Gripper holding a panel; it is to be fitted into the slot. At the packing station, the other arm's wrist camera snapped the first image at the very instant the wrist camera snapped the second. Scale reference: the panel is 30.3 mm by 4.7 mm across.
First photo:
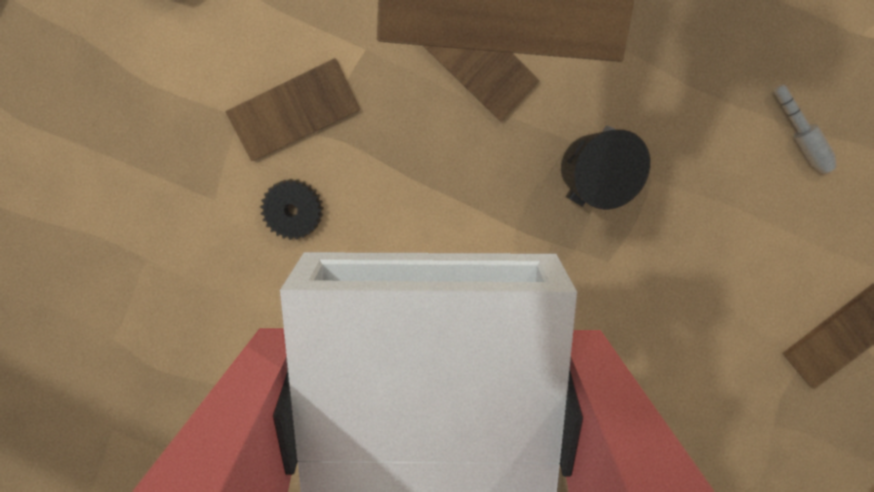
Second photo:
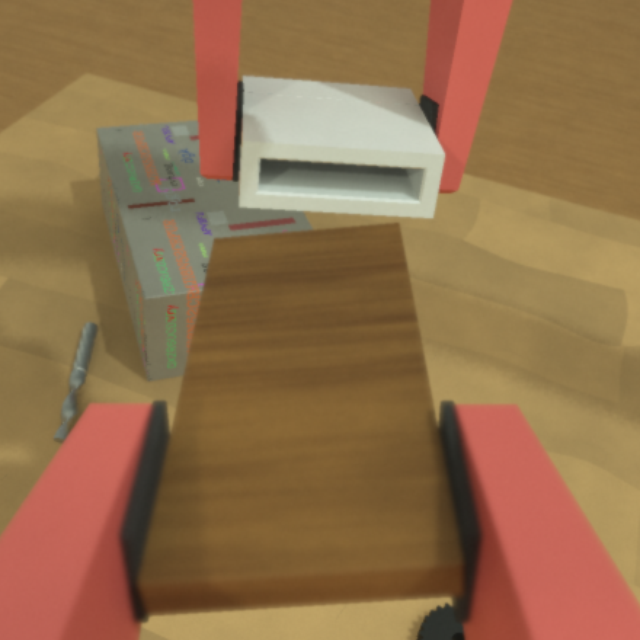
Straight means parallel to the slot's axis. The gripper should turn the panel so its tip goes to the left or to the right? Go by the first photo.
So the tip goes to the right.
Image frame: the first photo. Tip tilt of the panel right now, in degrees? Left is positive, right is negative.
+4.3°
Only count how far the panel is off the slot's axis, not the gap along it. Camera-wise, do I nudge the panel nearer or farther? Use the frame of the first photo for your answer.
farther
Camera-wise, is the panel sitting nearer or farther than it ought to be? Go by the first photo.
nearer
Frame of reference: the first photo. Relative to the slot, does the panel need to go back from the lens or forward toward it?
Back from the lens, 1.7 mm.
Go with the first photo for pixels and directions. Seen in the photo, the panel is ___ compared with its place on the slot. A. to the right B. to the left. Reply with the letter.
A
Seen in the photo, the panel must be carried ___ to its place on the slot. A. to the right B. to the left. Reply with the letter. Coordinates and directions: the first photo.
B
